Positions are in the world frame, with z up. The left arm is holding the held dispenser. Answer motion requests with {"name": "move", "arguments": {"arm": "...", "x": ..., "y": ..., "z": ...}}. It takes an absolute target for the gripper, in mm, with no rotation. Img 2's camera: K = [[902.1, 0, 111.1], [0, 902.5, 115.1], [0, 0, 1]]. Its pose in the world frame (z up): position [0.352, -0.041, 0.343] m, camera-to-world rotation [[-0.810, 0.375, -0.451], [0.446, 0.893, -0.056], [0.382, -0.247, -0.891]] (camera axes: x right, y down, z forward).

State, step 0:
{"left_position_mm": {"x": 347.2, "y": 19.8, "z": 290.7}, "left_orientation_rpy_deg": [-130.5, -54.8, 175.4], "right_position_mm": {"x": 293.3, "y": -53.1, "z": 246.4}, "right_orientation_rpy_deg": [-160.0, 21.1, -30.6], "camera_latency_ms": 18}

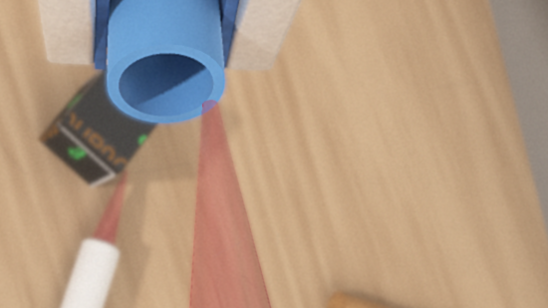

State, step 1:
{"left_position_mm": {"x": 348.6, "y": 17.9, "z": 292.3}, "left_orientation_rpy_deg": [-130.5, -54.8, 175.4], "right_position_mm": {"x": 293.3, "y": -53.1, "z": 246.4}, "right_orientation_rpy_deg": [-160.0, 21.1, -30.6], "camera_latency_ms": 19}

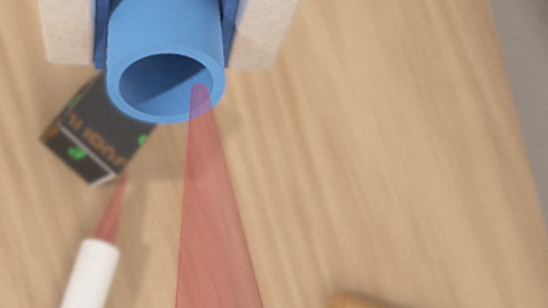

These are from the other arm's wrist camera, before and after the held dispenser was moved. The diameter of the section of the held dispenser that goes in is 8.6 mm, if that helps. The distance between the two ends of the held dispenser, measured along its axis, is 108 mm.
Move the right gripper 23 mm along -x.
{"name": "move", "arguments": {"arm": "right", "x": 270.3, "y": -53.1, "z": 246.4}}
